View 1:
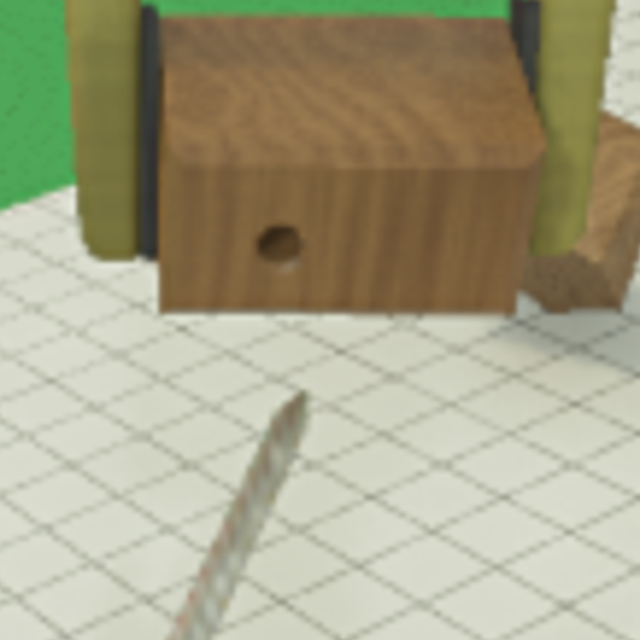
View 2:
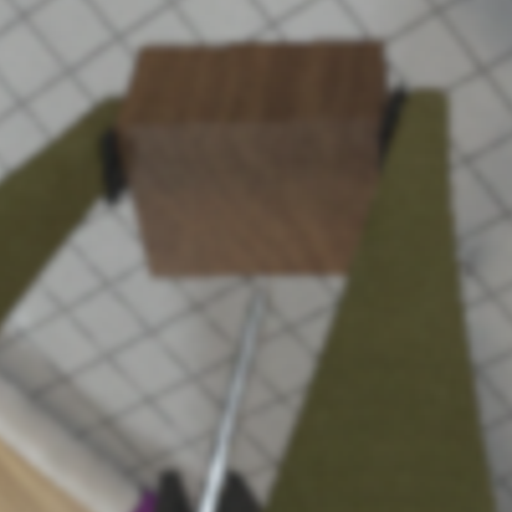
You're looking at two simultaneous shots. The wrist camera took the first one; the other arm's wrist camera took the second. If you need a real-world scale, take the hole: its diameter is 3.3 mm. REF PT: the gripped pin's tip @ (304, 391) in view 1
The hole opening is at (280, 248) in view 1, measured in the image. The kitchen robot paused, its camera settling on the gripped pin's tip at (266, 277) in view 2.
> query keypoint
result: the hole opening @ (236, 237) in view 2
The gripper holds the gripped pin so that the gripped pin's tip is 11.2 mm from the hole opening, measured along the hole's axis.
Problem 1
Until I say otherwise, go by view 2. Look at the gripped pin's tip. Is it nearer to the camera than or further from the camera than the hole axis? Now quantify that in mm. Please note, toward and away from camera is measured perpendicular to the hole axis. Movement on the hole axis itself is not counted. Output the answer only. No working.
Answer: 4.8 mm further
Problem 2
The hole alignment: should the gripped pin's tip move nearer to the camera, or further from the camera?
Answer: nearer
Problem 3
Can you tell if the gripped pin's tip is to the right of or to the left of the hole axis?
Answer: right
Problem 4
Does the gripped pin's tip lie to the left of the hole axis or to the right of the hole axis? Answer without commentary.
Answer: right
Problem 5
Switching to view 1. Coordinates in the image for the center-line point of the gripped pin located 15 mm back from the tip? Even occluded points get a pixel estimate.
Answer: (249, 509)
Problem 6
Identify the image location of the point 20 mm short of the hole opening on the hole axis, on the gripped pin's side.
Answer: (299, 399)
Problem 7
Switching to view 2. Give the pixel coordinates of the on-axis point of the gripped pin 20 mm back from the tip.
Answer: (238, 383)
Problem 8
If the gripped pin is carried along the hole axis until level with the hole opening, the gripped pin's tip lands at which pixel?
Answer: (254, 207)
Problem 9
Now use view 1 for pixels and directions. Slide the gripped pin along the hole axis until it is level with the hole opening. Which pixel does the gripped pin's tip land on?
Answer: (293, 308)
